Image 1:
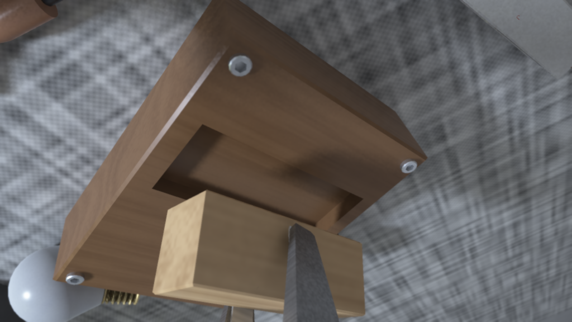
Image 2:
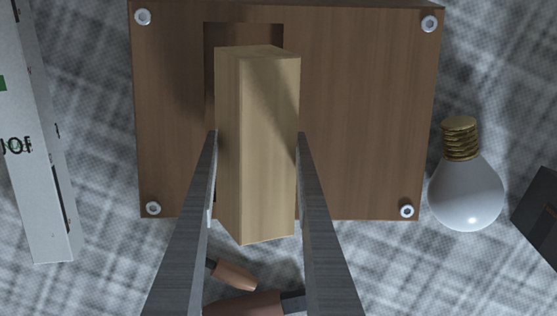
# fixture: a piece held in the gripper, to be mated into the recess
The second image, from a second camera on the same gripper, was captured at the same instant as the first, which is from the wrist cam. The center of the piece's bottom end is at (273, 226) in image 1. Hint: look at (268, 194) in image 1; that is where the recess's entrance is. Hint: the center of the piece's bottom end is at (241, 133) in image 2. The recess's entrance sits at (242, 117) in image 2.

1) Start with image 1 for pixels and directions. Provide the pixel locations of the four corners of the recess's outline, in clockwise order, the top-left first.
(202, 124), (363, 198), (313, 241), (151, 188)
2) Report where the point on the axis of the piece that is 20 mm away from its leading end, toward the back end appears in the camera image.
(269, 296)
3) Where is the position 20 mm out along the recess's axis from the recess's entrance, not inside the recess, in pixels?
(281, 245)
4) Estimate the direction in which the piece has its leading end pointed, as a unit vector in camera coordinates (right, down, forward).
[0.04, -0.89, 0.46]
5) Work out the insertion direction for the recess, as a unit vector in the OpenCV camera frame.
[-0.22, -0.68, 0.70]
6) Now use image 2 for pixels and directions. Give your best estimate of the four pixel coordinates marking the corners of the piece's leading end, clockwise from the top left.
(215, 48), (268, 46), (265, 207), (217, 216)
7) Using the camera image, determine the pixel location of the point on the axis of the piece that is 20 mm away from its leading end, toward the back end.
(266, 152)
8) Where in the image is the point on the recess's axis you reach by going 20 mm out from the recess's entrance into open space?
(241, 135)
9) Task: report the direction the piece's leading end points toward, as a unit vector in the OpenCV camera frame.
[-0.43, -0.32, 0.84]
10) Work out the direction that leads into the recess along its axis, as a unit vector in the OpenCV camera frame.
[-0.03, -0.36, 0.93]
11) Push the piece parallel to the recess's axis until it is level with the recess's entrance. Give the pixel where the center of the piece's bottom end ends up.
(242, 121)
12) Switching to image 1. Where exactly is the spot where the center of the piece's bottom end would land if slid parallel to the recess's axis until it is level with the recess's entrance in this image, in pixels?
(265, 192)
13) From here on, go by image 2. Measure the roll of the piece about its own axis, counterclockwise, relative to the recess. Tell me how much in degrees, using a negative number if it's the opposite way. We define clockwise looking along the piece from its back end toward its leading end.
0
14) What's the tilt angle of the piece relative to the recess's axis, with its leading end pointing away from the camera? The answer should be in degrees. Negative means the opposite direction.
+3
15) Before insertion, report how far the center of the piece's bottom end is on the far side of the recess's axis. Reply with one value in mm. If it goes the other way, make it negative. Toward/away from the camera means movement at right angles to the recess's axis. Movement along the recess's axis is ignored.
+1.4
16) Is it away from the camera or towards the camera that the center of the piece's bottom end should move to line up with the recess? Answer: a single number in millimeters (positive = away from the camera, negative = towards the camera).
-1.4
